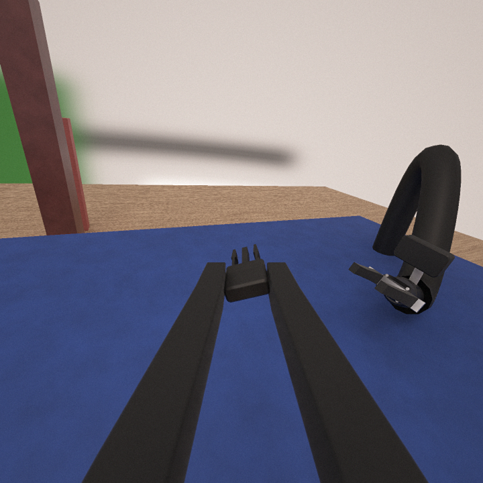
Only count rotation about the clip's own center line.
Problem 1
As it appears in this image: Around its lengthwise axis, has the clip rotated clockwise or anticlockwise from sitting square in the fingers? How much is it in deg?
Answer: 15 degrees anticlockwise
